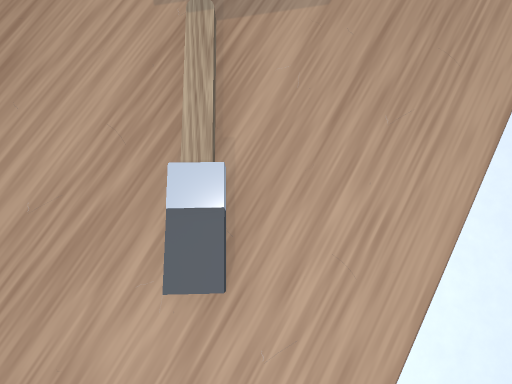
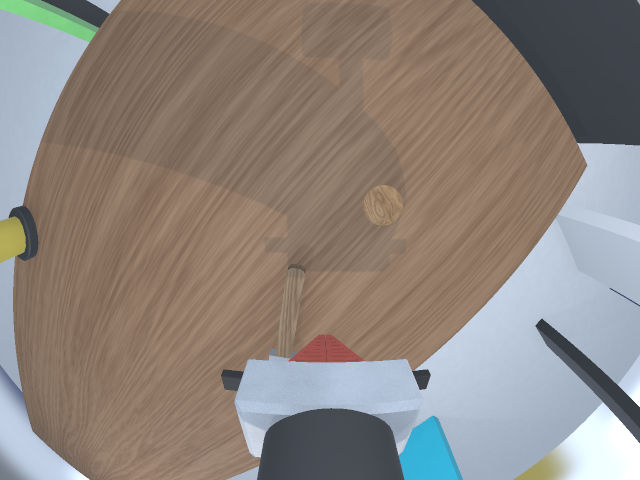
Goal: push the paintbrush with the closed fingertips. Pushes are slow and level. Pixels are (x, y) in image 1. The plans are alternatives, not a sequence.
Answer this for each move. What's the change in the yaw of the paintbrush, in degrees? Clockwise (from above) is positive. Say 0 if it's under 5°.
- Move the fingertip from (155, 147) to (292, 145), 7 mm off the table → 35
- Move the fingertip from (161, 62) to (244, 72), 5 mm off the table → 24
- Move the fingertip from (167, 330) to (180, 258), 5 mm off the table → 0
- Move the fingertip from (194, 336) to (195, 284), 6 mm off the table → 0
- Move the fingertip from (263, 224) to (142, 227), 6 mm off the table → 28
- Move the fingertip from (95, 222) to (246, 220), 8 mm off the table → -27
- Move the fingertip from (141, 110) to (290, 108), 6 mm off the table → 42
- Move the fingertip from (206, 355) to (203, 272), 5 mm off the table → 0
